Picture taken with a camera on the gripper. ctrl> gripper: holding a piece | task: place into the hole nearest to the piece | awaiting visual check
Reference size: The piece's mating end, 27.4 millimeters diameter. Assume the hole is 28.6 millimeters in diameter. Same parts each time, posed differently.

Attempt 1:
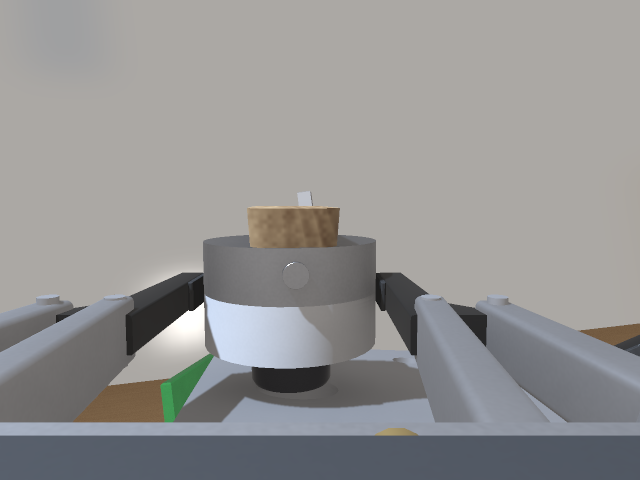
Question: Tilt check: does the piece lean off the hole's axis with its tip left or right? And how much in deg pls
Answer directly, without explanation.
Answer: right, 4°
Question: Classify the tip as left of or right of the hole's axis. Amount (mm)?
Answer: left, 2.1 mm
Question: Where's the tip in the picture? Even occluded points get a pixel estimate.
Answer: [291, 377]
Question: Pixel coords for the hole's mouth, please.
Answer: [297, 387]
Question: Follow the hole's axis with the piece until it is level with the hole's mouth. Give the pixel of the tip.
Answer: [291, 385]
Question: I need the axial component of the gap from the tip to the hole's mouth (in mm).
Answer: 2.8 mm

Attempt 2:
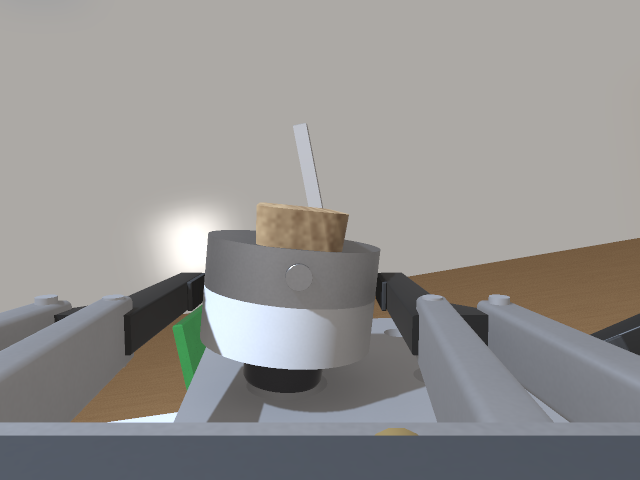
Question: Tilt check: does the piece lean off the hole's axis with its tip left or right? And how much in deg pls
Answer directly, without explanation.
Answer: left, 6°
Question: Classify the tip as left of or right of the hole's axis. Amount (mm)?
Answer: left, 1.7 mm
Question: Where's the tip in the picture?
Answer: [282, 377]
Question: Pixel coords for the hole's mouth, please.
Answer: [287, 382]
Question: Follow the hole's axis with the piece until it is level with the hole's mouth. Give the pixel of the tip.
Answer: [282, 385]
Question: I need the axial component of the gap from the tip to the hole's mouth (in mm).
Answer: 2.9 mm

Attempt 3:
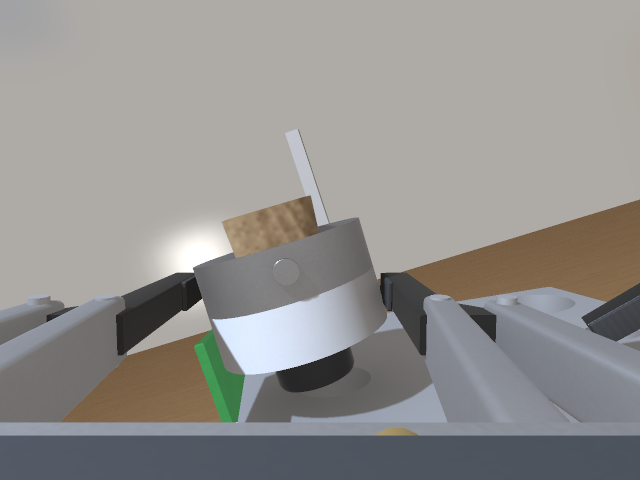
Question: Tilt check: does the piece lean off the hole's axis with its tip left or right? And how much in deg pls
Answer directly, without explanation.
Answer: right, 9°
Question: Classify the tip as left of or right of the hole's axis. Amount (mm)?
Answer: left, 5.1 mm
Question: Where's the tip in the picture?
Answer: [317, 374]
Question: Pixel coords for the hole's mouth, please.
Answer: [333, 380]
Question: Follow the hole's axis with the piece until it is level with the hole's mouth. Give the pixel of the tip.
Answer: [320, 394]
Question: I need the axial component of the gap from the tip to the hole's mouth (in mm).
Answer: 7.4 mm
